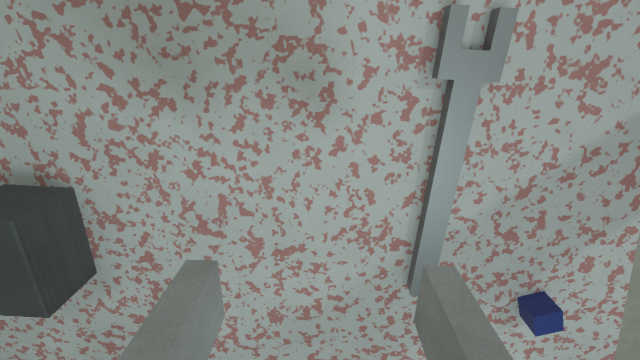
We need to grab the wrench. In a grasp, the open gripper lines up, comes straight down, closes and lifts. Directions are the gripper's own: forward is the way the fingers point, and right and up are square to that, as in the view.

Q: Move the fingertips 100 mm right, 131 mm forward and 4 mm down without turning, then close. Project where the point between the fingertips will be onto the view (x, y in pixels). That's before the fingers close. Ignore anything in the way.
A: (460, 170)

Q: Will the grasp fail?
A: No.

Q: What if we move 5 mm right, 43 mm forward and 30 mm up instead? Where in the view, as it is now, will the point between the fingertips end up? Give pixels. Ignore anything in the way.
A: (335, 160)

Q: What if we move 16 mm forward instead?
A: (320, 260)

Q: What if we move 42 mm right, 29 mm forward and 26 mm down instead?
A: (413, 292)
